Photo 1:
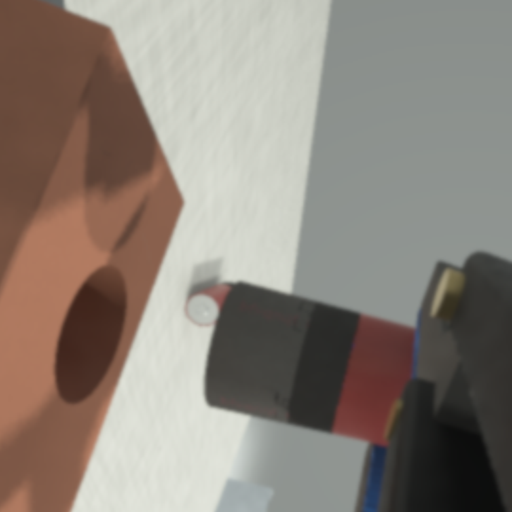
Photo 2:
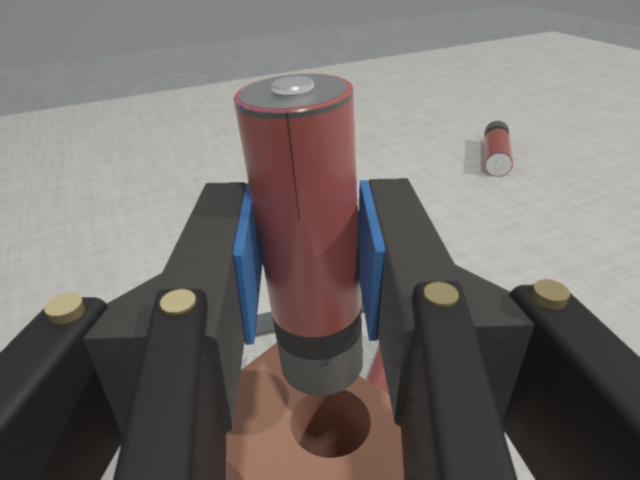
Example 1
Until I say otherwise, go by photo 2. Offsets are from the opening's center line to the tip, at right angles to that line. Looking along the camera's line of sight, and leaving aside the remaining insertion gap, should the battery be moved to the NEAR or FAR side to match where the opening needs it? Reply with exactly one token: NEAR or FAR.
NEAR
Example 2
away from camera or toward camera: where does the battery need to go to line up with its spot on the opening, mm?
toward camera, 5.0 mm
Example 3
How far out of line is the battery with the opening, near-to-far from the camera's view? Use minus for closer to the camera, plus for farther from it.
+5.0 mm
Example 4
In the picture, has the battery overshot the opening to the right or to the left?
It has overshot to the left.
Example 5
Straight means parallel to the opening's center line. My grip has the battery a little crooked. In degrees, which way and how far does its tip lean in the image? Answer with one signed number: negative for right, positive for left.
-3°
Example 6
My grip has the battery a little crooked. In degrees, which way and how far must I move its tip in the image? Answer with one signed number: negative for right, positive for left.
3°
